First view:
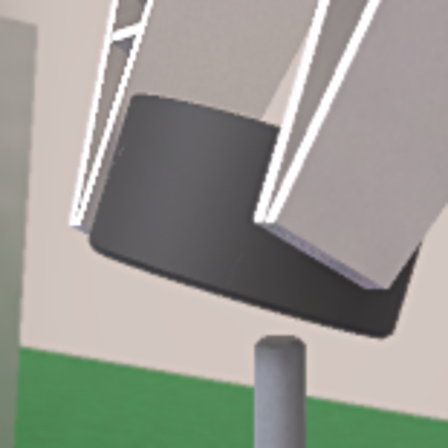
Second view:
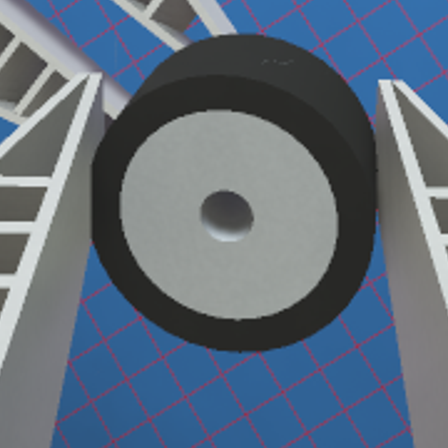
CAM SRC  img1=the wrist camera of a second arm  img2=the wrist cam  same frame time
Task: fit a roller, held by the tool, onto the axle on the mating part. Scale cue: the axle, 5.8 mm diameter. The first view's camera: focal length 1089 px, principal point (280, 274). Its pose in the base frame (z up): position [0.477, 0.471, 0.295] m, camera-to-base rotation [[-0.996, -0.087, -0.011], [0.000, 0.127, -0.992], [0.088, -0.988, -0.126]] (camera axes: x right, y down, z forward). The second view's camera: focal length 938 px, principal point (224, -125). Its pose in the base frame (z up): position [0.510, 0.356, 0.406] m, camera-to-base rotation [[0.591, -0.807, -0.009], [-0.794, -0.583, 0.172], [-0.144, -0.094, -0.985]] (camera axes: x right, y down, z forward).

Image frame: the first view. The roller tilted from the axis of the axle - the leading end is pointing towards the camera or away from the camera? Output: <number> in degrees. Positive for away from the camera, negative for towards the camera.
-6

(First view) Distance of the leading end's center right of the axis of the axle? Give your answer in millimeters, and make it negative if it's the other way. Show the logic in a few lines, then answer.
Leading end at (239, 293), axle at (280, 338)
Gap along the axis ≈ 5.3 mm
Pushed straight on, it lands at (239, 341)
Its miss has a component of 40.4 px left
Scale that way ≈ 9.06 px/mm
Offset = 40.4 / 9.06 = 4.5 mm
=> -4.5

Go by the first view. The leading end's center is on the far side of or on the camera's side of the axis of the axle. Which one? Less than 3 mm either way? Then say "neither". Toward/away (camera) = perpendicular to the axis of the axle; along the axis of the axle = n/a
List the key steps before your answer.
Leading end at (239, 293), axle at (280, 338)
Gap along the axis ≈ 5.3 mm
Pushed straight on, it lands at (239, 341)
Its miss has a component of 2.5 px towards the camera
Scale that way ≈ 1.72 px/mm
Offset = 2.5 / 1.72 = 1.5 mm
=> neither

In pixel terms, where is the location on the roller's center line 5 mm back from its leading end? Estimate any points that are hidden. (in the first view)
(253, 249)

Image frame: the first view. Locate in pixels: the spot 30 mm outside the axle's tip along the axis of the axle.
(280, 64)

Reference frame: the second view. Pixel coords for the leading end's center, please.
(248, 155)

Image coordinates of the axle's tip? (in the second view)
(241, 183)

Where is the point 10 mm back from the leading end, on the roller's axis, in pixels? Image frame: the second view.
(236, 189)

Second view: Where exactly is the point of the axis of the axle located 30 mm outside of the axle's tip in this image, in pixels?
(220, 226)

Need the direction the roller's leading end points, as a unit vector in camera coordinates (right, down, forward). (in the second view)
[0.18, -0.13, 0.97]

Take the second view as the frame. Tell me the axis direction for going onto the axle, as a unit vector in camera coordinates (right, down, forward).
[0.09, 0.17, 0.98]

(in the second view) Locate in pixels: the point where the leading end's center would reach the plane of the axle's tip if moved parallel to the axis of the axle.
(251, 150)
